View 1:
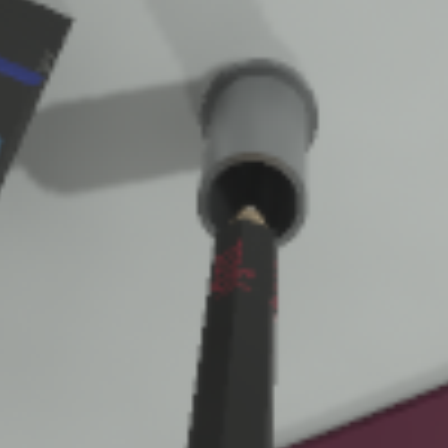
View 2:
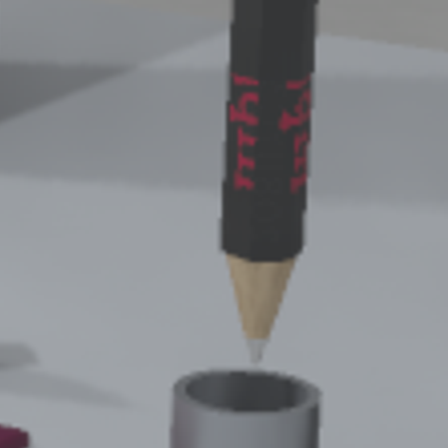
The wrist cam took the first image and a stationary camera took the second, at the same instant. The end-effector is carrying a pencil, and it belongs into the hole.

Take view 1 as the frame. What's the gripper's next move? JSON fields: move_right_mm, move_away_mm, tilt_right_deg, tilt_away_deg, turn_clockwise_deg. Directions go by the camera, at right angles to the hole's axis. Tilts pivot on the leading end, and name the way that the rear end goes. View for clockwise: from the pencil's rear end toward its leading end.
{"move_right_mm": 0.2, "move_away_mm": 1.0, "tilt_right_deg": 0, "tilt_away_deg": 0, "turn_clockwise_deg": 0}
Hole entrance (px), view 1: (252, 203)
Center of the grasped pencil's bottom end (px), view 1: (250, 208)
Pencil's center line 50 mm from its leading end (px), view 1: (235, 384)
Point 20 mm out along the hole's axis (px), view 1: (247, 262)
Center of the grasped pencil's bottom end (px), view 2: (255, 363)
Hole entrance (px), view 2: (247, 391)
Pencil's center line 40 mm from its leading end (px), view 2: (273, 24)
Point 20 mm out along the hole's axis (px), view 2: (256, 225)
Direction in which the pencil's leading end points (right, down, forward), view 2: [-0.08, 0.94, 0.32]
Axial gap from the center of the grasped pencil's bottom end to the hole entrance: 4 mm
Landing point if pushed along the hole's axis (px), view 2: (253, 394)
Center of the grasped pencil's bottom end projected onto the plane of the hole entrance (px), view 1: (251, 198)
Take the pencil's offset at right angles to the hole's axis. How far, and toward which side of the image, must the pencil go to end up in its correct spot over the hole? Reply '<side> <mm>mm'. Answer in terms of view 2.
left 1mm
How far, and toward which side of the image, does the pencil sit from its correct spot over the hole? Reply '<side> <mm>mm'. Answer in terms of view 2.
right 1mm
